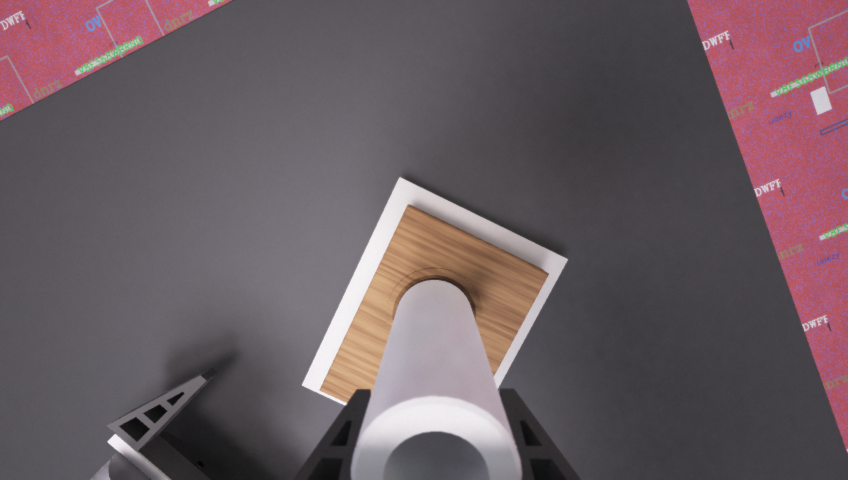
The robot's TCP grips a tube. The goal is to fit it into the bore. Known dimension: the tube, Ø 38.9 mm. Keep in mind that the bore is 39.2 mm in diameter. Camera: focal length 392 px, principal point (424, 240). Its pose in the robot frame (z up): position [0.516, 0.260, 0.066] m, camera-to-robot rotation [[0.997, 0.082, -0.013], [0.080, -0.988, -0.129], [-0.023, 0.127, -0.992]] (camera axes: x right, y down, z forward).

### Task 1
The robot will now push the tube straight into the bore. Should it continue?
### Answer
Yes. It's lined up and straight, so guide it straight in.
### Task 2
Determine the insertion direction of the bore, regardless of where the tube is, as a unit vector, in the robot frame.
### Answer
[0.00, 0.00, -1.00]
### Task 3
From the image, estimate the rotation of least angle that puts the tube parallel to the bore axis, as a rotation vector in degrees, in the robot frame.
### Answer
[0, 0, 0]
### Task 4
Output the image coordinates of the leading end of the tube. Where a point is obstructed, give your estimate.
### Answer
(434, 317)
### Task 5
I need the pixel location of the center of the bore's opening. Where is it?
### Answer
(434, 316)
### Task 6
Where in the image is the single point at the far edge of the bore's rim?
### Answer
(434, 352)
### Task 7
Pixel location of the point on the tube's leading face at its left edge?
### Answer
(396, 317)
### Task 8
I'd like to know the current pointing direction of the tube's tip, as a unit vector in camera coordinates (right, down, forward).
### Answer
[0.02, -0.13, 0.99]
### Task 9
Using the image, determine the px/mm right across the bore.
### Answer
1.9
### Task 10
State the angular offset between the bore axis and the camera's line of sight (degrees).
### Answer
18.3
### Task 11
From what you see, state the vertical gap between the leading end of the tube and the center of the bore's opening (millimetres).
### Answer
1.8
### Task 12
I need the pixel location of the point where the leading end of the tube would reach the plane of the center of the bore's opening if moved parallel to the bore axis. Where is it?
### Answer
(434, 315)
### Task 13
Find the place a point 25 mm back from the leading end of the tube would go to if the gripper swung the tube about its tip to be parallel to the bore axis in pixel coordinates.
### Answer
(434, 335)
